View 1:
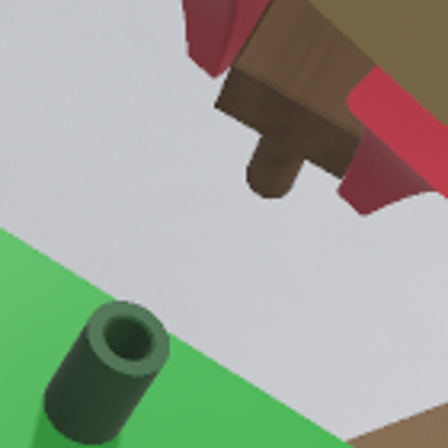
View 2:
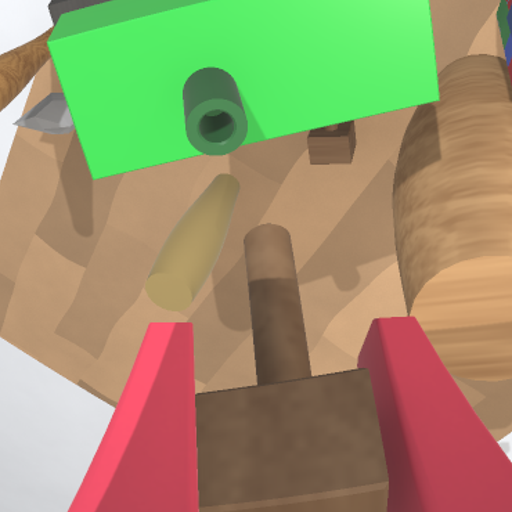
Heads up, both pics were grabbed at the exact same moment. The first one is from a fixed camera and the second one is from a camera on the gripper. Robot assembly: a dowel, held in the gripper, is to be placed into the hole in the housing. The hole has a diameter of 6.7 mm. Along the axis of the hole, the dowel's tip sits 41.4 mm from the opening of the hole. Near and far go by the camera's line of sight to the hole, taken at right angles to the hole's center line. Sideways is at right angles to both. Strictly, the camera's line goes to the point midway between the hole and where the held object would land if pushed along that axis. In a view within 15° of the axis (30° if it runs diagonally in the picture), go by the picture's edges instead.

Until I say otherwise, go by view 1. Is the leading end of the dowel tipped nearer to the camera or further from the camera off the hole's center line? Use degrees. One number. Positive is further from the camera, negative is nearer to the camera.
+15
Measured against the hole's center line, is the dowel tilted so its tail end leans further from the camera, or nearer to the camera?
Nearer
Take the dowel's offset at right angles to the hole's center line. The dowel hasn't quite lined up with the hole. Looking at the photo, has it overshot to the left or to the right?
It has overshot to the right.
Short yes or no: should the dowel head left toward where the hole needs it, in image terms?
Yes
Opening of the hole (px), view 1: (128, 338)
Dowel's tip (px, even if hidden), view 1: (268, 178)
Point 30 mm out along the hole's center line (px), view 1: (206, 216)
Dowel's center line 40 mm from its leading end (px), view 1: (330, 45)
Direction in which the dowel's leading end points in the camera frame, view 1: [-0.22, 0.32, 0.92]
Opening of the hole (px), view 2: (216, 127)
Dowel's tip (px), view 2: (266, 235)
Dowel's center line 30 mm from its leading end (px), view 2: (290, 438)
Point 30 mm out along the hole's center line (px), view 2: (231, 208)
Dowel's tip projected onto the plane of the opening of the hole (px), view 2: (236, 116)
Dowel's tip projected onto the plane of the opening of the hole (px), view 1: (158, 347)
